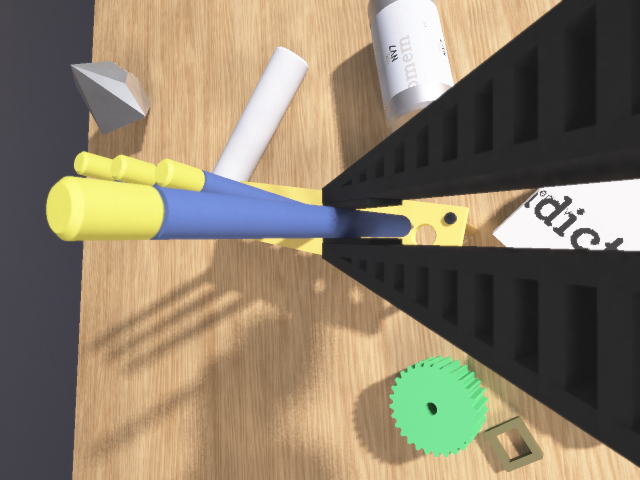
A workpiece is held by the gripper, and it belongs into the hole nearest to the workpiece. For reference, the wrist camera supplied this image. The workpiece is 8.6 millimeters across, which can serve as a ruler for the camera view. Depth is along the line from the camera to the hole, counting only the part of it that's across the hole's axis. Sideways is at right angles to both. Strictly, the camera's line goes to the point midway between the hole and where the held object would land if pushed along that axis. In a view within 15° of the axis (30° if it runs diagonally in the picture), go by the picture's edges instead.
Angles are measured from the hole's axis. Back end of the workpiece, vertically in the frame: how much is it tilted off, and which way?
6.2°, down
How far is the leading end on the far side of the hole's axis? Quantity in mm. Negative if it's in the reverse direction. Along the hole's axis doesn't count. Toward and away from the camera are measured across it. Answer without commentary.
3.0
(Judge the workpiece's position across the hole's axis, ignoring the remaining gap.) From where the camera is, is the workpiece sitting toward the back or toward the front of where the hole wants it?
back
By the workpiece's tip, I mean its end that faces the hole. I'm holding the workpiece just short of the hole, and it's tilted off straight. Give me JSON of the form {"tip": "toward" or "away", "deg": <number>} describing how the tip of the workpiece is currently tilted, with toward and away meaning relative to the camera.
{"tip": "away", "deg": 2.6}
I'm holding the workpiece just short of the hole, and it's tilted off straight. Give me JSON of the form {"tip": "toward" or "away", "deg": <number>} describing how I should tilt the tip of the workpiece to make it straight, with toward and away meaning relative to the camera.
{"tip": "toward", "deg": 2.6}
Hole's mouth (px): [423, 235]
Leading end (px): [413, 226]
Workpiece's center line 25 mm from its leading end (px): [390, 225]
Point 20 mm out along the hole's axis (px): [407, 229]
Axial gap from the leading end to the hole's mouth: 7.3 mm
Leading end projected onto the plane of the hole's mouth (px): [419, 229]
